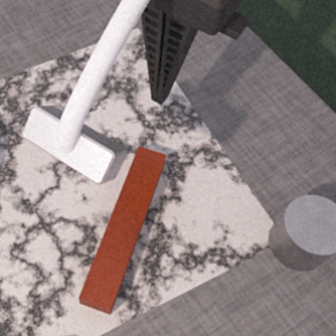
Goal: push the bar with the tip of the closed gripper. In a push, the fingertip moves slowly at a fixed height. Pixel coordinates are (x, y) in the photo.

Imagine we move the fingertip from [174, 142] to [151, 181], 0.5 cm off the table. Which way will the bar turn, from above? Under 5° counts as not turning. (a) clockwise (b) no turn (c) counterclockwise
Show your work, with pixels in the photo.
In the photo, it goes mostly down.
The center of mass is at [125, 225].
The push's line passes through the center of mass.
Pushing down, through the center of mass, slides it with almost no turn.
Answer: b
